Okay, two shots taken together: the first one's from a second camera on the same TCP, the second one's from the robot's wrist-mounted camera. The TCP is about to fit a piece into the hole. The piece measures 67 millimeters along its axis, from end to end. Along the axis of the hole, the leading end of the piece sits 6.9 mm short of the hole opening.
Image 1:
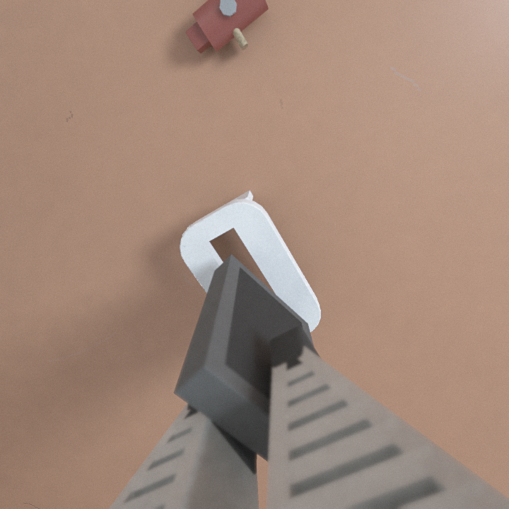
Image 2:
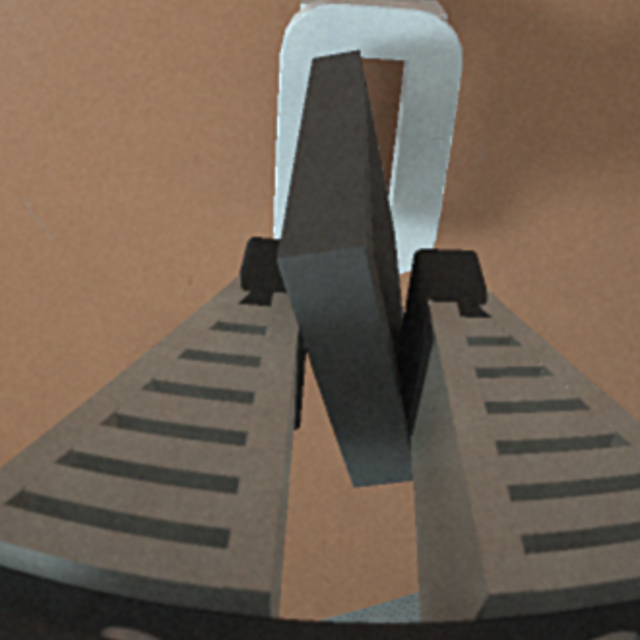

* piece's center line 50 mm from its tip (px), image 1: [264, 383]
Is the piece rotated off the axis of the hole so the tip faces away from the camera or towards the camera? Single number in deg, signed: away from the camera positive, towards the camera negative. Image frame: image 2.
-1
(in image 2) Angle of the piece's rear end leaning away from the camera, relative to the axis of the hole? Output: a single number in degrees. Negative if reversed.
1
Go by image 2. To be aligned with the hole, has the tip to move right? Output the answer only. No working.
yes
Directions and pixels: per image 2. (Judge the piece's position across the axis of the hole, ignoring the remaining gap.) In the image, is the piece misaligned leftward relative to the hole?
Yes
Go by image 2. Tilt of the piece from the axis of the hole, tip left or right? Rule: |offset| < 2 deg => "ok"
right
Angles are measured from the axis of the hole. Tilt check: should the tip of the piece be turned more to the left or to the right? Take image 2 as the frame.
left
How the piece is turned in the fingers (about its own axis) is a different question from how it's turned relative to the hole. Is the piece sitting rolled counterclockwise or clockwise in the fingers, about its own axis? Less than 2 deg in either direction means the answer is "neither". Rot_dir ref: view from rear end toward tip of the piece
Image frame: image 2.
counterclockwise
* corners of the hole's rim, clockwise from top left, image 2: [344, 56], [409, 60], [386, 248], [329, 246]
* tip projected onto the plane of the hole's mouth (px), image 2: [354, 136]
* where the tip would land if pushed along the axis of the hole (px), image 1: [262, 289]
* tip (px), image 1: [262, 297]
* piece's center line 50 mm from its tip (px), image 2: [358, 304]
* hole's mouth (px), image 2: [367, 159]
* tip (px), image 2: [356, 149]
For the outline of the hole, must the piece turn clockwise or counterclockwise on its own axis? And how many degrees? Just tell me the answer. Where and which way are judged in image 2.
clockwise, 15 deg
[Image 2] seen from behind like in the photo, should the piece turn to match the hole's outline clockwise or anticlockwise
clockwise
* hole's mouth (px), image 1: [249, 282]
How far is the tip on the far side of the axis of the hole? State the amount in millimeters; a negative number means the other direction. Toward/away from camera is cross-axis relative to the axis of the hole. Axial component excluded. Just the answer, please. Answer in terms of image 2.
-6
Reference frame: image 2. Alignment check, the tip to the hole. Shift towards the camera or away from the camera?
away
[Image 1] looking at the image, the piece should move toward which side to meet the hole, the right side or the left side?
the left side
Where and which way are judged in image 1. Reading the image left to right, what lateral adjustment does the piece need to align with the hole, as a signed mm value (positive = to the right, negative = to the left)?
-6 mm
